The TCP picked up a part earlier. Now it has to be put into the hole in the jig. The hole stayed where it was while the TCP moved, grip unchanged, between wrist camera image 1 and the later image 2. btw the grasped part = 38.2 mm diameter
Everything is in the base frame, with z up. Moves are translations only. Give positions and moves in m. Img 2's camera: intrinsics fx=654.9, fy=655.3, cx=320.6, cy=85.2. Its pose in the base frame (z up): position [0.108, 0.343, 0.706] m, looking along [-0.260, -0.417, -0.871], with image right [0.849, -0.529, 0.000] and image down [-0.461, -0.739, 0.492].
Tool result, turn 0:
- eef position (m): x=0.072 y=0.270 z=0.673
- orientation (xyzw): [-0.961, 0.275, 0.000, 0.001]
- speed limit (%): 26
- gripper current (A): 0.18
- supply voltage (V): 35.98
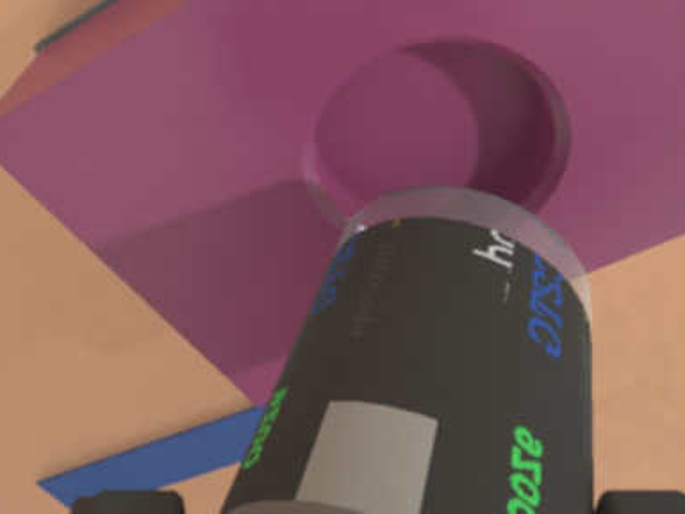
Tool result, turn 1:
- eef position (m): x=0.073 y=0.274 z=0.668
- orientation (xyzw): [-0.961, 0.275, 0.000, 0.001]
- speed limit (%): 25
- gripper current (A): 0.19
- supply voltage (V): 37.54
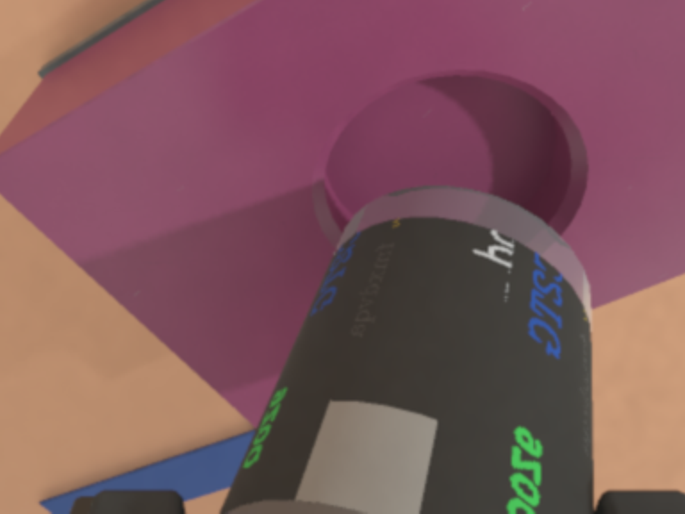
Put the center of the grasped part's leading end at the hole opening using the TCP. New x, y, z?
x=0.077 y=0.282 z=0.658
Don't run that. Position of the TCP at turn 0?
x=0.072 y=0.270 z=0.673
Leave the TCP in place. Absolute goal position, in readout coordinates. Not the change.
x=0.073 y=0.274 z=0.668
